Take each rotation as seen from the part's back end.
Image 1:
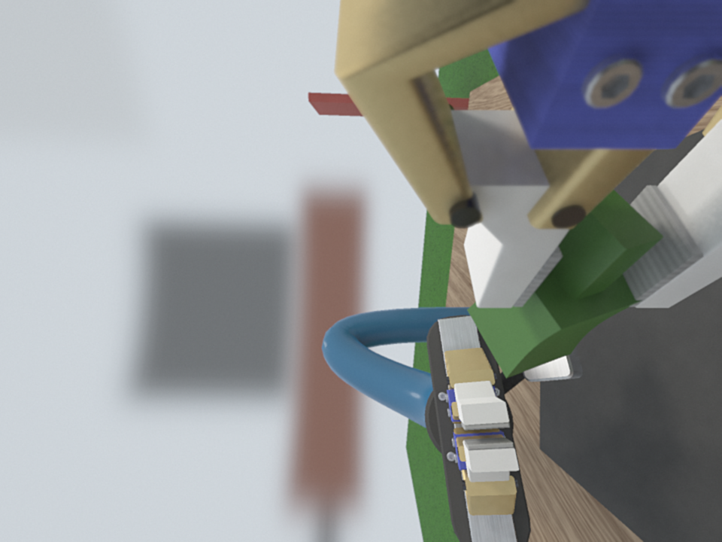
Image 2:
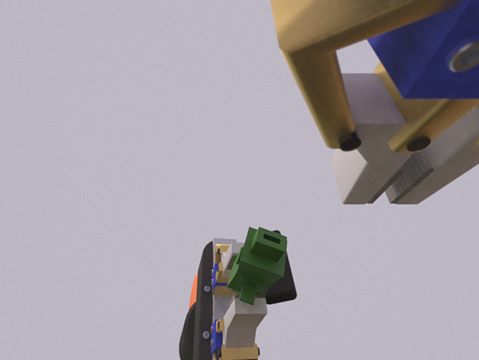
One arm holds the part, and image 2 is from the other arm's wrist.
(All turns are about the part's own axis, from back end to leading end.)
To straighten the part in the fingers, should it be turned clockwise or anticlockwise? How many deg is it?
19 degrees clockwise
